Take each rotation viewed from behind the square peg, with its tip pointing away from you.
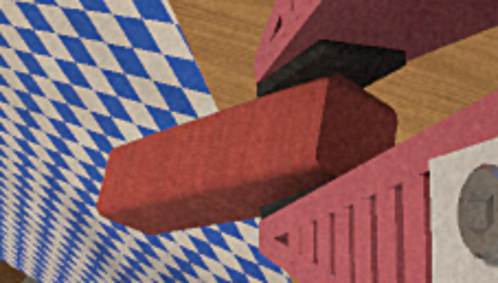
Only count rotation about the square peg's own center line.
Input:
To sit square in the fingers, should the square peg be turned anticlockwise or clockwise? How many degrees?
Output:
anticlockwise, 16°
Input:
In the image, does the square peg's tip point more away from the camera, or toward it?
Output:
away
